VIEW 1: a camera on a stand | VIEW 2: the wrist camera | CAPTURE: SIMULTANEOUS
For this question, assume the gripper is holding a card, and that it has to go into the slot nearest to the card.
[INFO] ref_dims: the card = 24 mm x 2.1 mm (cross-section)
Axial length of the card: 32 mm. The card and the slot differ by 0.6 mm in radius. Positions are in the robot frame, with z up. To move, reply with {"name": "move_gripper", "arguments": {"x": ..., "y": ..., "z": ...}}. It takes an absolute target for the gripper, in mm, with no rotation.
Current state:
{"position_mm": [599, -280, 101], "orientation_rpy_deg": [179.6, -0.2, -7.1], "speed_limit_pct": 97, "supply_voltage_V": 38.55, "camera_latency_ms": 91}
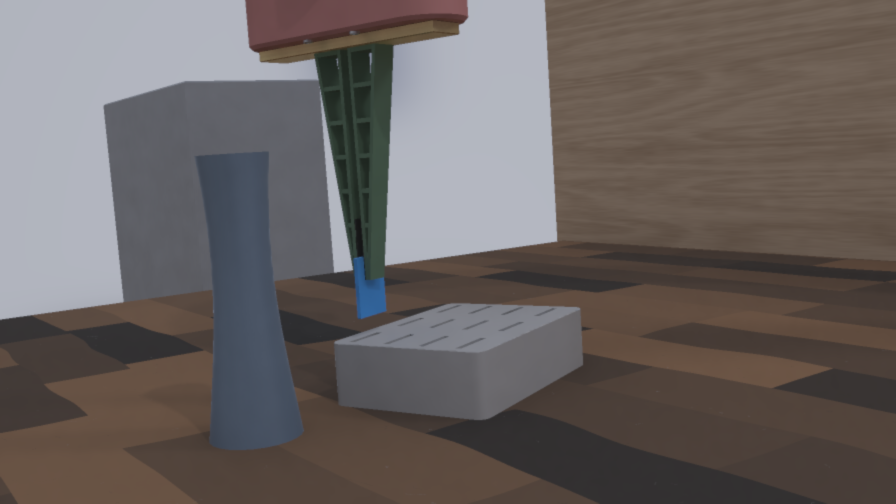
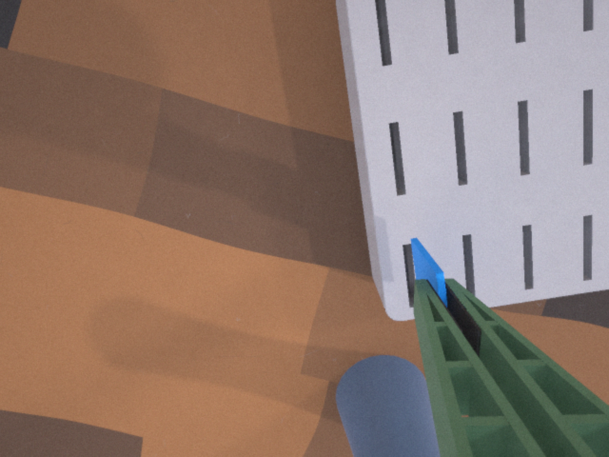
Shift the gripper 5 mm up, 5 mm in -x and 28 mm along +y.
{"name": "move_gripper", "arguments": {"x": 594, "y": -252, "z": 106}}
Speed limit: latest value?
97%
